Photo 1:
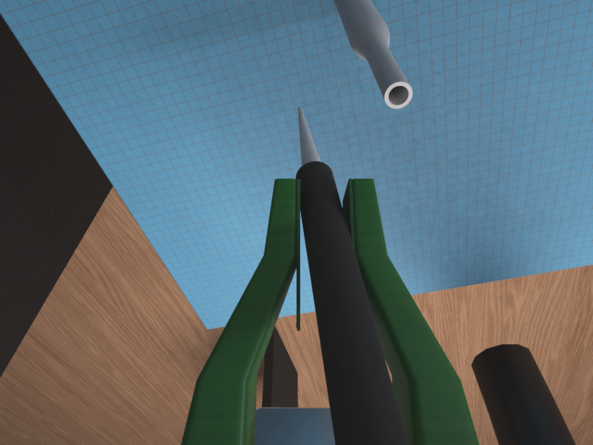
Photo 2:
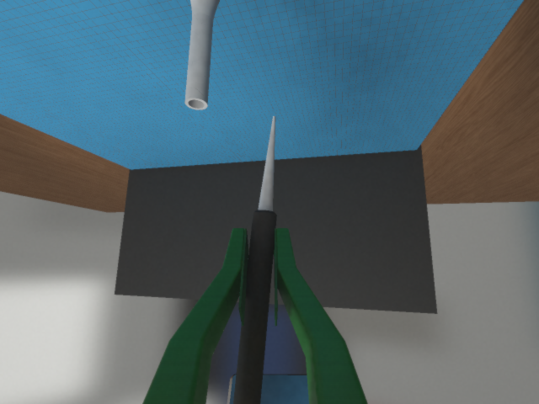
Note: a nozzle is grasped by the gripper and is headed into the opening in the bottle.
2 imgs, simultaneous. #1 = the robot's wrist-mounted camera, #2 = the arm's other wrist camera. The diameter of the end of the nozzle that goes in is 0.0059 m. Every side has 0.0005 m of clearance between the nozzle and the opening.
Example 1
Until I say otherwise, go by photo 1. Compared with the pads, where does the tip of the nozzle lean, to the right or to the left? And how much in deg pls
left, 5°

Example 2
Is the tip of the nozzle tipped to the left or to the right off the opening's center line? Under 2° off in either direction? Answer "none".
left

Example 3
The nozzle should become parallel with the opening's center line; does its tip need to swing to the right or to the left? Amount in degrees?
right, 4°

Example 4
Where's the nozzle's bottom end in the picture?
(299, 108)

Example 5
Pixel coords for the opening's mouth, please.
(398, 95)

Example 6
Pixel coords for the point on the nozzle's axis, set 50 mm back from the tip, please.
(318, 195)

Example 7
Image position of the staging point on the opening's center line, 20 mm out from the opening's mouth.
(411, 121)

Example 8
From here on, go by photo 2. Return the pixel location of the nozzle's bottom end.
(274, 116)

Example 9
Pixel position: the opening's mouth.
(196, 104)

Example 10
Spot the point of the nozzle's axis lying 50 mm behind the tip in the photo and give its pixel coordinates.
(263, 233)

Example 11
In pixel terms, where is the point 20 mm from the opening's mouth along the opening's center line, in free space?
(193, 147)

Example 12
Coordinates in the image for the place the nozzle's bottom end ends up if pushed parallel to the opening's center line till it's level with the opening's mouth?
(274, 103)

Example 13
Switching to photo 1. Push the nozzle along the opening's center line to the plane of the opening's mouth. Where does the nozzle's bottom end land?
(299, 101)

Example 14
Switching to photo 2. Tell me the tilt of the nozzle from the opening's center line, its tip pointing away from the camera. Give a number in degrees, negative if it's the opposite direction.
-1
